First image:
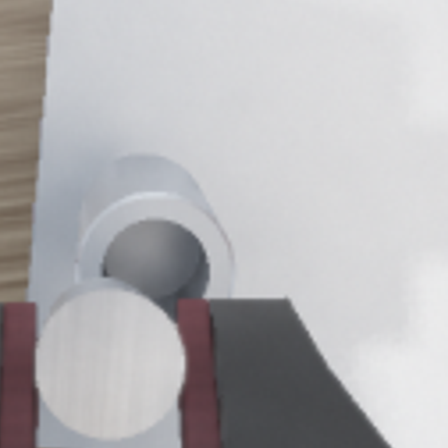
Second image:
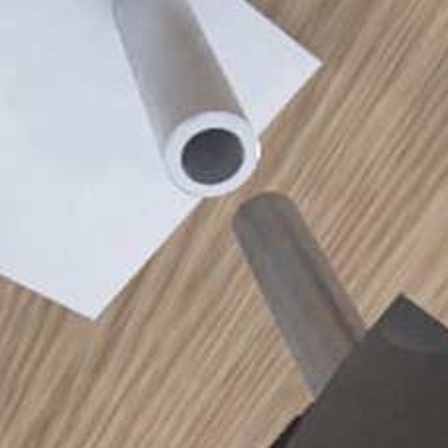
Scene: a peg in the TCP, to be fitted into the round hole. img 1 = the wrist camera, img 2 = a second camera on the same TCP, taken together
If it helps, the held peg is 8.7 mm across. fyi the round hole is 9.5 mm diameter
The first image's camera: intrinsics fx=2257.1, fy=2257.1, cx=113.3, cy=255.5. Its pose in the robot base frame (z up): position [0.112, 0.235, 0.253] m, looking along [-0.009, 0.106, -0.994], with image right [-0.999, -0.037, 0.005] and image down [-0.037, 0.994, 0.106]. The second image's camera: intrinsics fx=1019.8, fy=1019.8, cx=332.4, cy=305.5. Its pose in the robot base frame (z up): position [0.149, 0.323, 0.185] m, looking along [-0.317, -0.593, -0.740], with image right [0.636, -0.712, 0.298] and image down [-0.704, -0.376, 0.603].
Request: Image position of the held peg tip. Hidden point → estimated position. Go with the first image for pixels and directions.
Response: (101, 334)
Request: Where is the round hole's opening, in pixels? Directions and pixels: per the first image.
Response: (155, 272)
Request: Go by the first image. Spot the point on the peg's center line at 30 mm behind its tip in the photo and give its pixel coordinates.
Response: (107, 355)
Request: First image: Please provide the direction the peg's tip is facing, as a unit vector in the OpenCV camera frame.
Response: [-0.02, -0.01, 1.00]
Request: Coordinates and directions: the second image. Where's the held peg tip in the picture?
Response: (264, 221)
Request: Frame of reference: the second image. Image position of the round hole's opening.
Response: (212, 156)
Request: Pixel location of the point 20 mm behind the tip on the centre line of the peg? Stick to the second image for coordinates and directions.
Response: (322, 327)
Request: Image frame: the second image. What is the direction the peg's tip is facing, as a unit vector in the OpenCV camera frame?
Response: [-0.36, -0.64, 0.68]
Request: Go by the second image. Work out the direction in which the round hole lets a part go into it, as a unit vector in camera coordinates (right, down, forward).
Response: [-0.30, -0.60, 0.74]
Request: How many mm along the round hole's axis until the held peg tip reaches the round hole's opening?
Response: 25 mm
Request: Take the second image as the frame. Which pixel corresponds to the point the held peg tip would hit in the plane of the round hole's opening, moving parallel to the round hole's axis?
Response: (221, 125)
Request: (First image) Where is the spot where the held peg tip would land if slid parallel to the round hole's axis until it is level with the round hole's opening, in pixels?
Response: (101, 294)
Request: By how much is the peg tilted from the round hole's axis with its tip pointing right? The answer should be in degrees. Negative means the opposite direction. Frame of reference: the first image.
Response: -0.7
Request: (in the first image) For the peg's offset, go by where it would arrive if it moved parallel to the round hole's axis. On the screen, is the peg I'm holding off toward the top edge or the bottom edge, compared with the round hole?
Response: bottom
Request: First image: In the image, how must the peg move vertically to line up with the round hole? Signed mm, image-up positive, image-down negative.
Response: +2 mm
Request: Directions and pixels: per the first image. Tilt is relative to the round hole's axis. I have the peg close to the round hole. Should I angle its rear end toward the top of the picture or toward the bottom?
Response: Bottom
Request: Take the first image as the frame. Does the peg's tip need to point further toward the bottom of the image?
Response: No
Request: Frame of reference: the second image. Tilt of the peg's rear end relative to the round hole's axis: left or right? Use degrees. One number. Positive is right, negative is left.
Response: 2.6
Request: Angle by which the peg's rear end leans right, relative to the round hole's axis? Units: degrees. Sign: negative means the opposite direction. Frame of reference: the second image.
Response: 2.6
